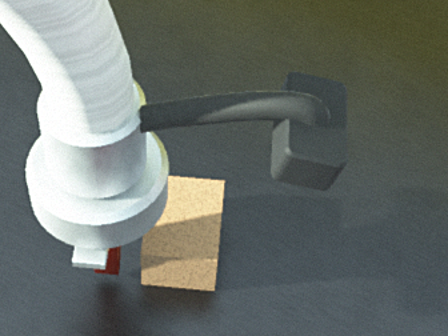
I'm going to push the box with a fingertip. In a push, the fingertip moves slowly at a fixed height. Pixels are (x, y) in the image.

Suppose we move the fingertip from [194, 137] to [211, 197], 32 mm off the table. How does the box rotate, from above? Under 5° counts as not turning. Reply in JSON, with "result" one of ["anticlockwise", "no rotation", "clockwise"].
{"result": "clockwise"}
